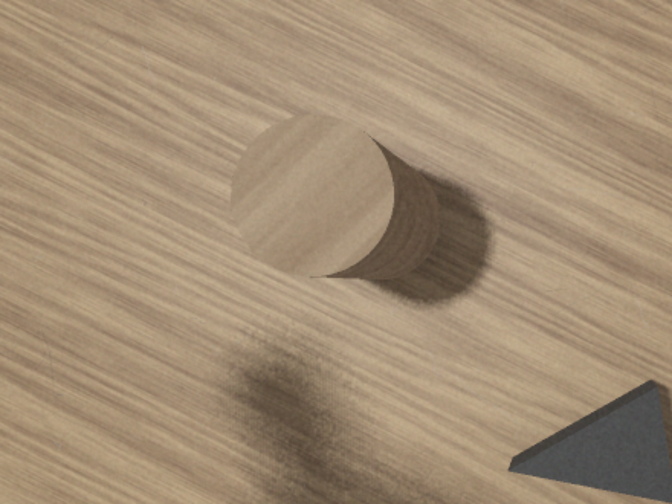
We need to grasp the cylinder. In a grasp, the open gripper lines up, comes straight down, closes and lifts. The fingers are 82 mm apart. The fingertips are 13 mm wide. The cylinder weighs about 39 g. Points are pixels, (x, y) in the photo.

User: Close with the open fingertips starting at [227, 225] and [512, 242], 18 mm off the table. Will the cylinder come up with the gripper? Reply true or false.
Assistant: true
